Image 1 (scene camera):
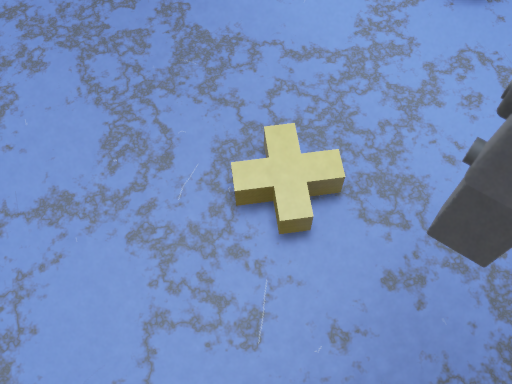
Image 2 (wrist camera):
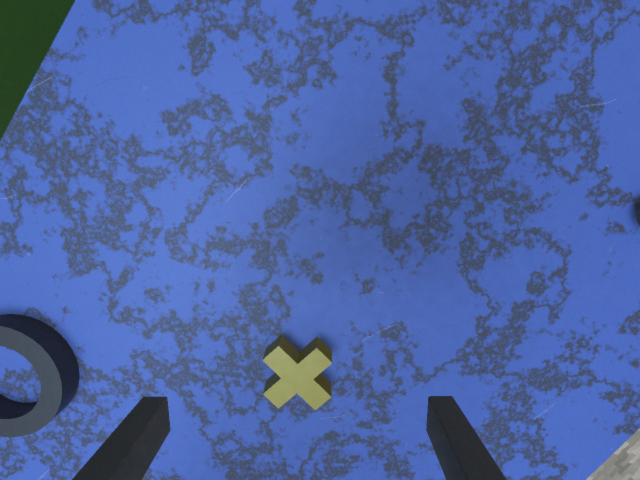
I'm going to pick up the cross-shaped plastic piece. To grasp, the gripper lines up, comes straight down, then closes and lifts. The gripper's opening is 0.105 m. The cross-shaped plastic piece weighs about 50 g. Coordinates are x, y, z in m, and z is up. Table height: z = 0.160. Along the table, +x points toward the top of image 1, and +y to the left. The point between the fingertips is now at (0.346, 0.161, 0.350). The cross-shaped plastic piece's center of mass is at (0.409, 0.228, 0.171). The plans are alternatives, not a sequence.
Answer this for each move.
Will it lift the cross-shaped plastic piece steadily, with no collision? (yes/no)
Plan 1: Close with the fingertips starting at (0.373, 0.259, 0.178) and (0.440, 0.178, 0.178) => yes
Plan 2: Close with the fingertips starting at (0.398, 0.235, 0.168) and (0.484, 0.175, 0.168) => no
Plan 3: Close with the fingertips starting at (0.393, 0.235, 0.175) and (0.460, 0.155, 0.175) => no
